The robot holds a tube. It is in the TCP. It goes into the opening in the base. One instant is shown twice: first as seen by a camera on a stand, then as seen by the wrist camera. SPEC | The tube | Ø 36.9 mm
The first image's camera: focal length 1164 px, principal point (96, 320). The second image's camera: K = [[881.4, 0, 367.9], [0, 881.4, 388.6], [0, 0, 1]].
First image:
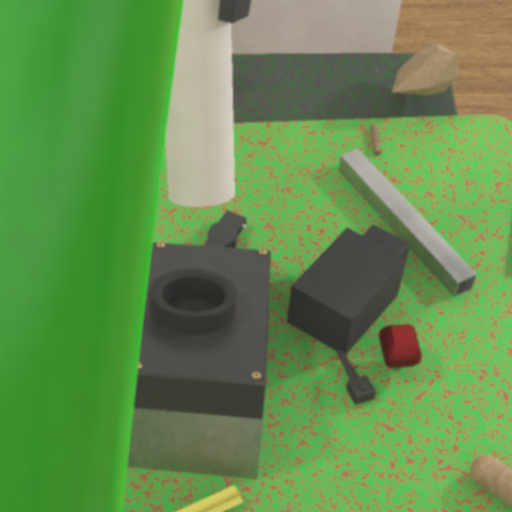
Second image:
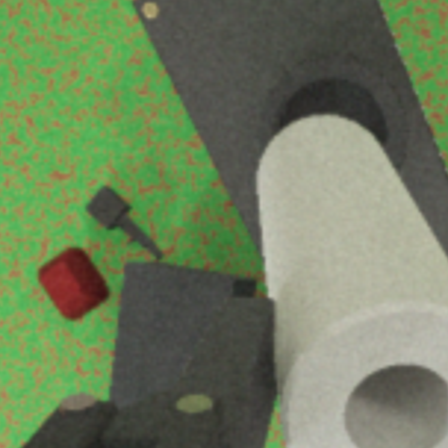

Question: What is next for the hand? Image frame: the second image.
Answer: Tilt the tube's rear end 8° to the left and 5° toward the top of the picture, pivoting on its tip. Move the tube 3.8 mm toward the top of the picture. Then push it straight in.

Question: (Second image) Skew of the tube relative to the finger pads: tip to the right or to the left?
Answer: left
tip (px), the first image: (201, 195)
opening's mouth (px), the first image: (193, 291)
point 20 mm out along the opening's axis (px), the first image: (194, 262)
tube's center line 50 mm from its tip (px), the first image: (198, 107)
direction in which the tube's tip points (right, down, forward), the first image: [0.07, 0.90, 0.44]
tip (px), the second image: (324, 183)
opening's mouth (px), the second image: (332, 136)
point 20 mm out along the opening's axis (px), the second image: (330, 145)
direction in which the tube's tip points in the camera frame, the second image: [-0.14, -0.48, 0.86]
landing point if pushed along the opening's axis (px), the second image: (333, 148)
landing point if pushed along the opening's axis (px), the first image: (196, 288)

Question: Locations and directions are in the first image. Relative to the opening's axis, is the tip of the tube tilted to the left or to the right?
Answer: right

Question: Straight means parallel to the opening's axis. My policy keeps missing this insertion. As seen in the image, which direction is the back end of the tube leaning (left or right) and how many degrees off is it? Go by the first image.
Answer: Left, 5 degrees

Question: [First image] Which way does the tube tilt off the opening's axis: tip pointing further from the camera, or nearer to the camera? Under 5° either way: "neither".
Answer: nearer

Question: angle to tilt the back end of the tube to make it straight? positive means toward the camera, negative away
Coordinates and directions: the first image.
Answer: +8°
